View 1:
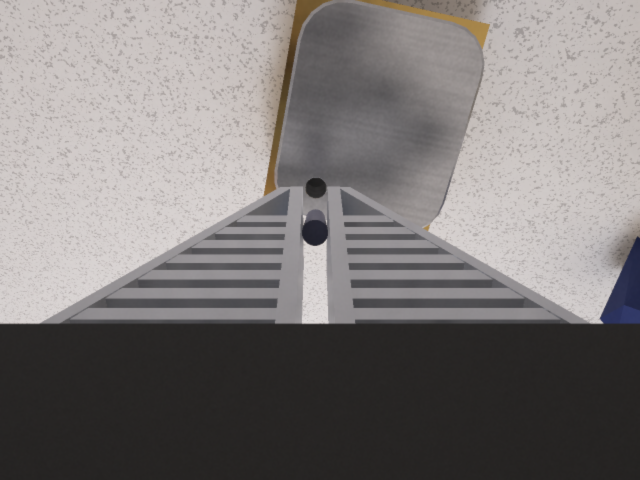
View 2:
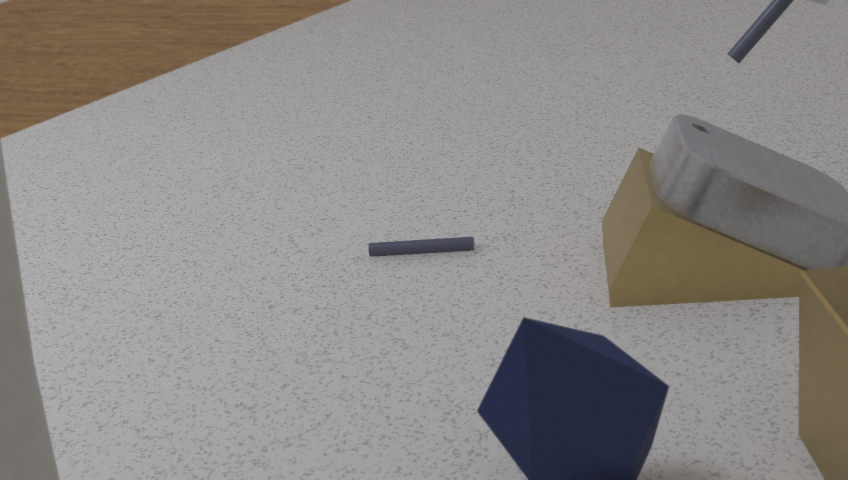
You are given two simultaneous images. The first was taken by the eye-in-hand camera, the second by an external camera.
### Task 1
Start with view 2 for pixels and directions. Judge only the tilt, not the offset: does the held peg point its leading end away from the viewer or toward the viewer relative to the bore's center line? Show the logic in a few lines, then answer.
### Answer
If it were straight, the held peg would be seen about 81° from end-on
It's seen about 88° from end-on
Its back end leans 88 - 81 = 7° away from the viewer, so its leading end points toward the viewer
=> toward
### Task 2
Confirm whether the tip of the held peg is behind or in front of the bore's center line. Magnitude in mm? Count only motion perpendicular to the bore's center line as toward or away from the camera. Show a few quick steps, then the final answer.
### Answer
View 2: leading end at [733, 58], bore at [701, 128]
View 1: leading end at [315, 218], bore at [315, 188]
Let g be the gap along the axis, d the offset away from view 2's camera, and s the offset to the right in view 2
s ≈ -1.1 mm
In view 2 it looks 19.8 mm out along the axis: 0.98 g + 0.21 d = 19.8
In view 1 it looks -0.1 mm across the axis (right is positive): -0.91 d + 0.42 s = -0.1
Solving: g = 20.3 mm, d = -0.4 mm
=> in front, 0.4 mm
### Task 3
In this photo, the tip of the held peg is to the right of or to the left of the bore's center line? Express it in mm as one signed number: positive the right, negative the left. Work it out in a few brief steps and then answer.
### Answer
Leading end at [733, 58], bore at [701, 128]
Gap along the axis ≈ 20.3 mm
Pushed straight in, it lands at [697, 127]
Its miss has a component of 4.0 px to the left
Scale that way ≈ 3.78 px/mm
Offset = 4.0 / 3.78 = 1.1 mm
=> -1.1
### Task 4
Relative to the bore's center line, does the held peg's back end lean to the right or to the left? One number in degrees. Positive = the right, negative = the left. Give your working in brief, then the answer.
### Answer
Leading end at [733, 58]
10 mm back along its center line: [759, 28]
If it were straight, that would be at [751, 23]
The difference has a component of 9.2 px to the right
At about 3.91 px/mm, that's 9.2 / 3.91 = 2.4 mm
Its back end leans asin(2.4 / 10) = 14° that way, so its leading end points to the left
=> 14
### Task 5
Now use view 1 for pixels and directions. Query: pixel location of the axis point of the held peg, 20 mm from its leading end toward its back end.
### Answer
[315, 226]
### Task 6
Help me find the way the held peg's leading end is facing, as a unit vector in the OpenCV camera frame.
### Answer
[0.00, -0.11, 0.99]
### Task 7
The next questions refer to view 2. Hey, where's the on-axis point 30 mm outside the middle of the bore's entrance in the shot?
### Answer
[754, 26]
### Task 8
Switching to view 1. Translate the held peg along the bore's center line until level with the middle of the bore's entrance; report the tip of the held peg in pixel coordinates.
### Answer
[315, 192]
